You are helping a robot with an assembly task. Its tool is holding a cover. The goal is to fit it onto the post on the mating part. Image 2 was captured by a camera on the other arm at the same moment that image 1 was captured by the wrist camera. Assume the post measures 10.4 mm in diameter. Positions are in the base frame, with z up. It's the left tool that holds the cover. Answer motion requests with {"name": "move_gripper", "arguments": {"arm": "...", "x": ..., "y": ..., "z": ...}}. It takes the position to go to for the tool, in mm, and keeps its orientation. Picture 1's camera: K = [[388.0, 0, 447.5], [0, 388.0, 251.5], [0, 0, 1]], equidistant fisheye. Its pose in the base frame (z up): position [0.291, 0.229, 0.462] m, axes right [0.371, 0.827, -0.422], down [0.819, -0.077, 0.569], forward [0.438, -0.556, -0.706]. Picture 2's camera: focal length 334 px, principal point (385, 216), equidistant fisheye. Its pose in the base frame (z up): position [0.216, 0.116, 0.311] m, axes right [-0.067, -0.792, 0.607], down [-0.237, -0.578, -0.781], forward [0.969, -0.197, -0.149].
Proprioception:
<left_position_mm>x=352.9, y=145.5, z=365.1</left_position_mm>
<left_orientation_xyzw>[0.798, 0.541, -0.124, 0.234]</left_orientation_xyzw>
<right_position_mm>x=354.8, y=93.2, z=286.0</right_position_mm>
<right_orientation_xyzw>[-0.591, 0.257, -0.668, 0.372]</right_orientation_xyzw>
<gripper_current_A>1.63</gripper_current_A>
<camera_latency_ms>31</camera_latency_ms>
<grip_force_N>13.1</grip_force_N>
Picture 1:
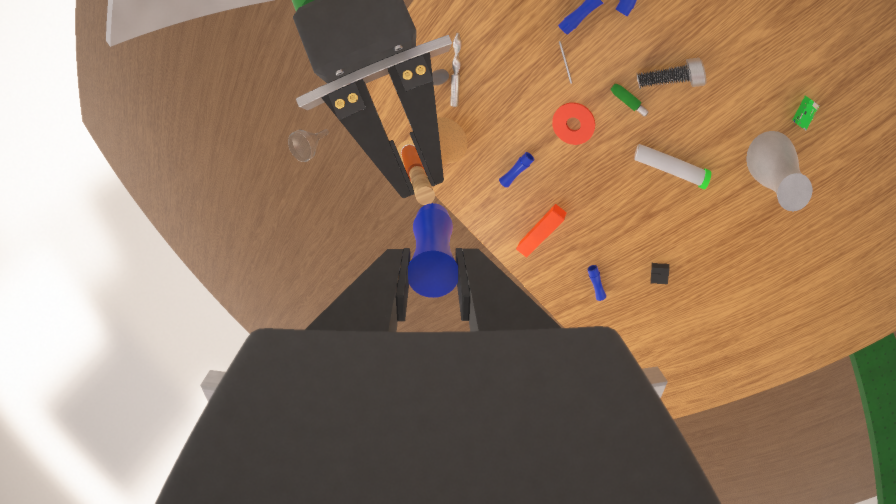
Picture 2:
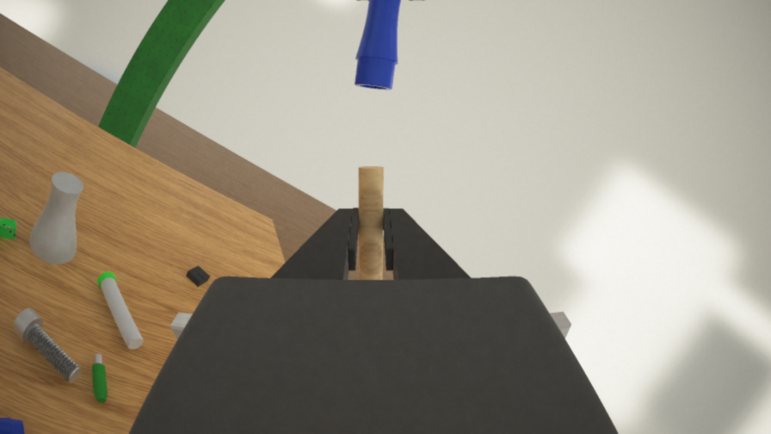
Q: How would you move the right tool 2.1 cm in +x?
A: {"name": "move_gripper", "arguments": {"arm": "right", "x": 375.8, "y": 93.2, "z": 286.0}}
